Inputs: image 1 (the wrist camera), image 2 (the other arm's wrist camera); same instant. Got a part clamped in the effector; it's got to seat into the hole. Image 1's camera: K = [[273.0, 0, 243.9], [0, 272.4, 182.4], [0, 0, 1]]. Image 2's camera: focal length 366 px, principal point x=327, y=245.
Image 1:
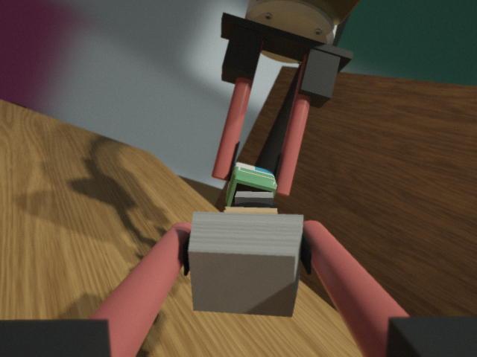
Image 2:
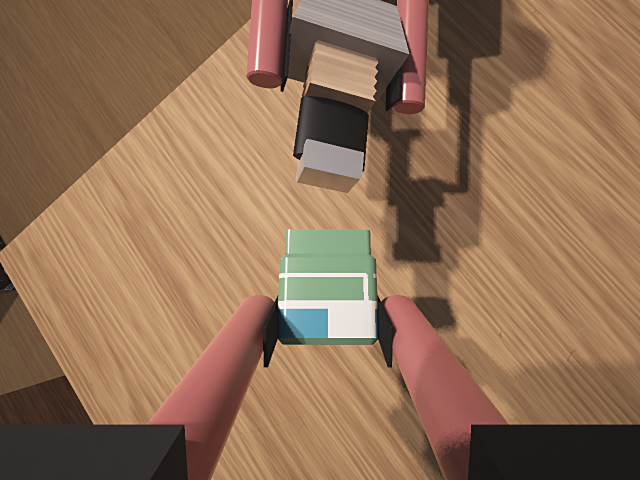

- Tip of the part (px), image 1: x=255, y=202
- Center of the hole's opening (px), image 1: x=251, y=198
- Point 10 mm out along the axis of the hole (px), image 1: x=251, y=205
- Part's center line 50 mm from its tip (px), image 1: x=246, y=253
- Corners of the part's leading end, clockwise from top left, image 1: x=238, y=191, x=272, y=192, x=271, y=213, x=238, y=212
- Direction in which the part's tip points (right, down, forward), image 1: [0.10, -0.30, 0.95]
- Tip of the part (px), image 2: x=327, y=180
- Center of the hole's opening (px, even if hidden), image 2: x=327, y=238
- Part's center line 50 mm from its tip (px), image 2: x=341, y=55
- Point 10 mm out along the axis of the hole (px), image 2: x=327, y=210
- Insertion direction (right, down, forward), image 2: [0.00, 0.96, -0.27]
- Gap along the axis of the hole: 18.2 mm
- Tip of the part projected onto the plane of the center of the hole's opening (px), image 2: x=327, y=233
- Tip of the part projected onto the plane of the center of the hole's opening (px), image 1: x=254, y=190
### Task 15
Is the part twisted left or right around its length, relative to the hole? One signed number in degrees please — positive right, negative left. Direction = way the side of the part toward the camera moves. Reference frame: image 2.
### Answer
16
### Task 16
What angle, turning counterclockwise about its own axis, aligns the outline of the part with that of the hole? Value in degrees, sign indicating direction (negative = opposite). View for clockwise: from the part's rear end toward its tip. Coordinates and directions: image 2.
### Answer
-16
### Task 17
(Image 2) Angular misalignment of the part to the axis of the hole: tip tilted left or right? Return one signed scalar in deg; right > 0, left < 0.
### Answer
-6
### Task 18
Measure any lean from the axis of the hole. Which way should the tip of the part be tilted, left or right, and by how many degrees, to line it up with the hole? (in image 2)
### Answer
Right, 6 degrees
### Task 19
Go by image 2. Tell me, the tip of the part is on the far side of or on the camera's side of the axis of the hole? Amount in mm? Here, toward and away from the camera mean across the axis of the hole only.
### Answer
Camera's side, 5.8 mm
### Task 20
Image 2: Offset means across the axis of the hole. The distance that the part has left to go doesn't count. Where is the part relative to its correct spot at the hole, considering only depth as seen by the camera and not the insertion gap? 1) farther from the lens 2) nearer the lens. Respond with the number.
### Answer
2
